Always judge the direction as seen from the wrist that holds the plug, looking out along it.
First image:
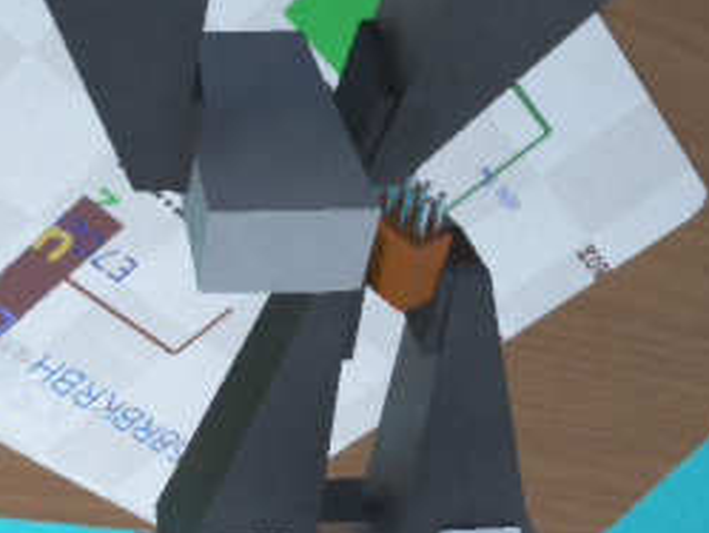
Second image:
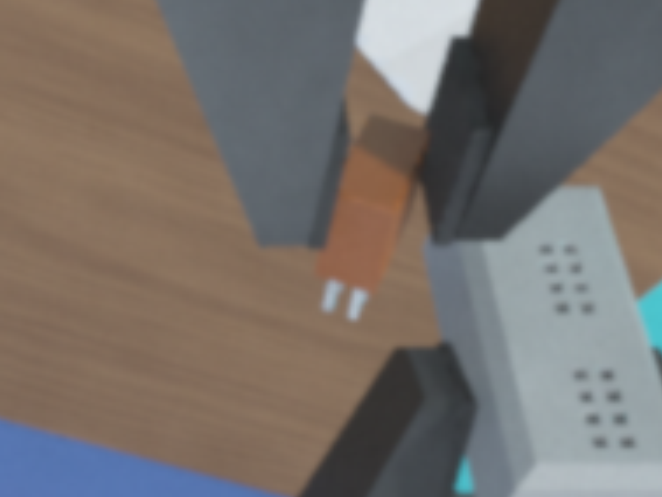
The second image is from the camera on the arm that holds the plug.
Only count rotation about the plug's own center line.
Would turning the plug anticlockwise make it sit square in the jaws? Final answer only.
yes
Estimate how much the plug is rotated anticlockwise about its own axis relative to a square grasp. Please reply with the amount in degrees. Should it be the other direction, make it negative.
-26
